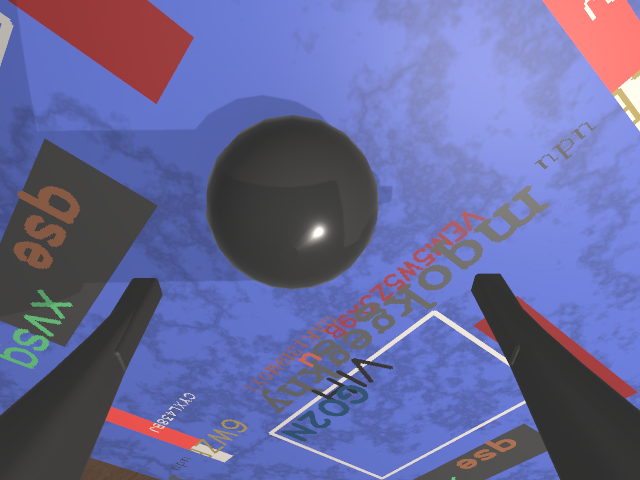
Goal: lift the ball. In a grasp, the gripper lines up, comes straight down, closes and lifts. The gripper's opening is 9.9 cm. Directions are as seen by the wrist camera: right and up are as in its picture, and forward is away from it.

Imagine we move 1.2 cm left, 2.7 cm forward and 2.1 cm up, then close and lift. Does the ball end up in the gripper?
Yes.

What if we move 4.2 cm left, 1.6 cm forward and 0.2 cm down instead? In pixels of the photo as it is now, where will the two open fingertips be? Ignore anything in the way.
(63, 286) and (339, 282)

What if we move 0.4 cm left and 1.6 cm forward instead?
(169, 280) and (443, 277)
